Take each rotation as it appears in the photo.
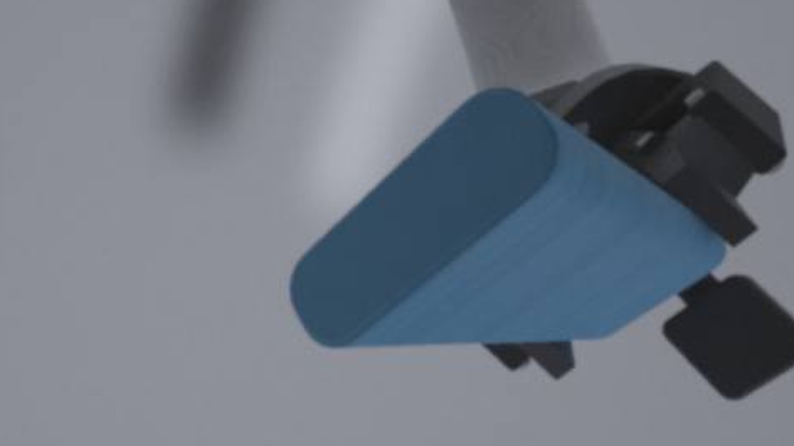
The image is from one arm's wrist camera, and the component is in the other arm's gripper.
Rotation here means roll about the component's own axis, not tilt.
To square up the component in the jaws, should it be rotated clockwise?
no

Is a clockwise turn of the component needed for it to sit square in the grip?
no
